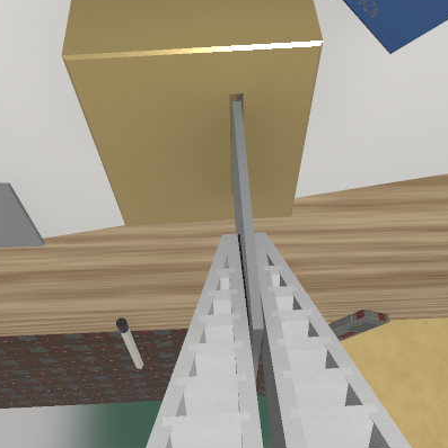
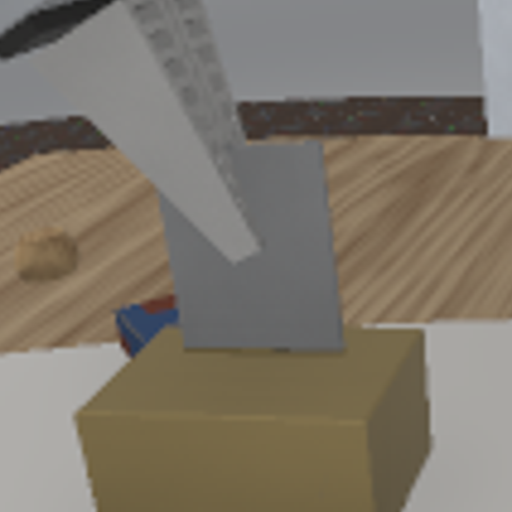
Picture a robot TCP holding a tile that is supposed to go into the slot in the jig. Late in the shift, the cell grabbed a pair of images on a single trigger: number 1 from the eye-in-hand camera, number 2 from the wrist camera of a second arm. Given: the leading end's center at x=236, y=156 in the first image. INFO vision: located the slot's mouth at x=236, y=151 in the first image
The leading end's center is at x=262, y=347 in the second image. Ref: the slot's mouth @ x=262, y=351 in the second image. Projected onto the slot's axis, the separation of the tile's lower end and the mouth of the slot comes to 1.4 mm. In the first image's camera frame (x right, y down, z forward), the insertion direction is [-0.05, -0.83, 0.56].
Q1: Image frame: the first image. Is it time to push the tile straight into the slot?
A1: Yes. It's lined up and straight, so guide it straight in.
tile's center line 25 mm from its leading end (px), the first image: x=242, y=227
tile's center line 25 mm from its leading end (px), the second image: x=251, y=268
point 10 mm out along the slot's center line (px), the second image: x=257, y=320
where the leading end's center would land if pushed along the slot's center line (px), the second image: x=263, y=351
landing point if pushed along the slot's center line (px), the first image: x=236, y=152
